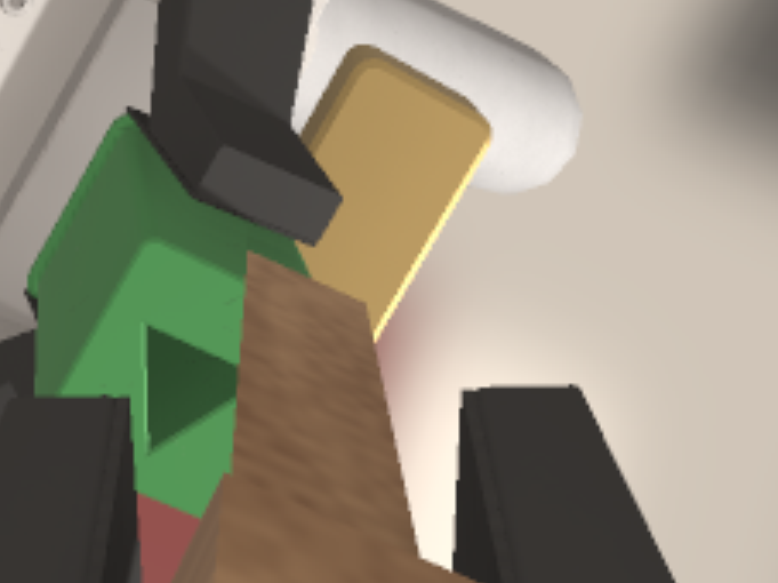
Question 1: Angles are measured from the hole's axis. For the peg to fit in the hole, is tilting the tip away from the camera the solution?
No

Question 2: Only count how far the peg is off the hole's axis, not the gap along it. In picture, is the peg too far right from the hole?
Yes

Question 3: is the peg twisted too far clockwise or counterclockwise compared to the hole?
counterclockwise

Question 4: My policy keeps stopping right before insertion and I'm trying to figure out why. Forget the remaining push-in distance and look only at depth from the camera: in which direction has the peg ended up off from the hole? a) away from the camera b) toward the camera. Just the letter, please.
b

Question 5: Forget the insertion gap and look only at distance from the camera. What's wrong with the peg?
Too close to the camera.

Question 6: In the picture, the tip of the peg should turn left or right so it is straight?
left

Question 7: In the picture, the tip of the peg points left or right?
right

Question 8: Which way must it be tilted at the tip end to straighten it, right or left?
left
